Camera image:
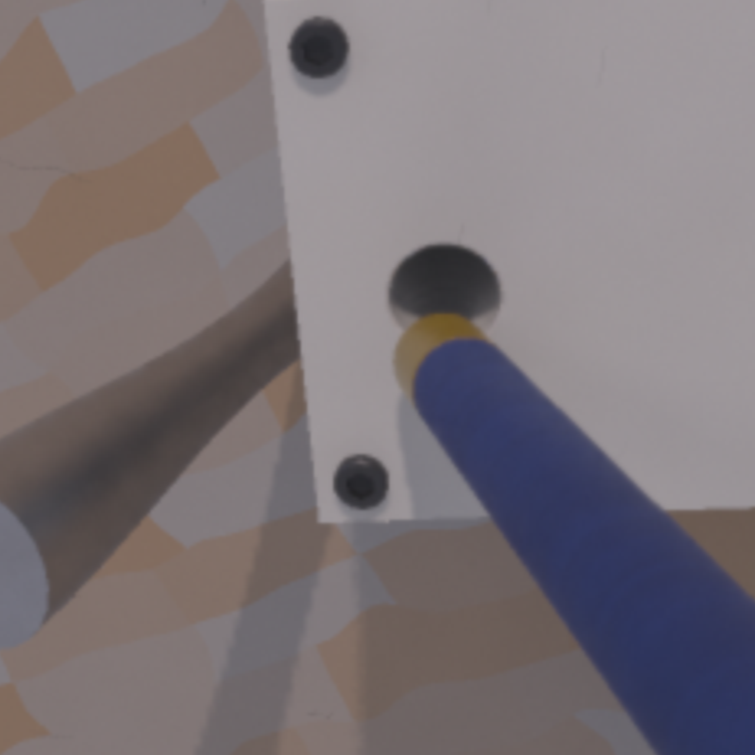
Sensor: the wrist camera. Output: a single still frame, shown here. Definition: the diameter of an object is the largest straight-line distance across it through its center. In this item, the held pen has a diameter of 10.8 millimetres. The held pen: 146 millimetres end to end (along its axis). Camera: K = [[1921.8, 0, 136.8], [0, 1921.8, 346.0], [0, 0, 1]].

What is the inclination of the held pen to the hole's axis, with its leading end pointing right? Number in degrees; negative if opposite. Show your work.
Leading end at (440, 359)
50 mm back along its center line: (542, 481)
If it were straight, that would be at (420, 573)
The difference has a component of 112.9 px right
At about 11.82 px/mm, that's 112.9 / 11.82 = 9.6 mm
Its back end leans asin(9.6 / 50) = 11° that way, so its leading end points left
Answer: -11

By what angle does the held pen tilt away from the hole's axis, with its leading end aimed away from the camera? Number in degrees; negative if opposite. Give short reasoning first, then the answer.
Leading end at (440, 359)
50 mm back along its center line: (542, 481)
If it were straight, that would be at (420, 573)
The difference has a component of 95.5 px toward the camera
At about 10.41 px/mm, that's 95.5 / 10.41 = 9.2 mm
Its back end leans asin(9.2 / 50) = 11° that way, so its leading end points away from the camera
Answer: +11

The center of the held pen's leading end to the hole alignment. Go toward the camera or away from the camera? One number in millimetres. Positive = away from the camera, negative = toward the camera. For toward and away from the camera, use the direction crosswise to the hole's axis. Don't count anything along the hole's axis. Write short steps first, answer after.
Leading end at (440, 359), hole at (444, 298)
Gap along the axis ≈ 4.7 mm
Pushed straight in, it lands at (441, 344)
Its miss has a component of 46.1 px away from the camera
Scale that way ≈ 8.33 px/mm
Offset = 46.1 / 8.33 = 5.5 mm
Answer: -5.5
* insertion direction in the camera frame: [0.18, -0.37, 0.91]
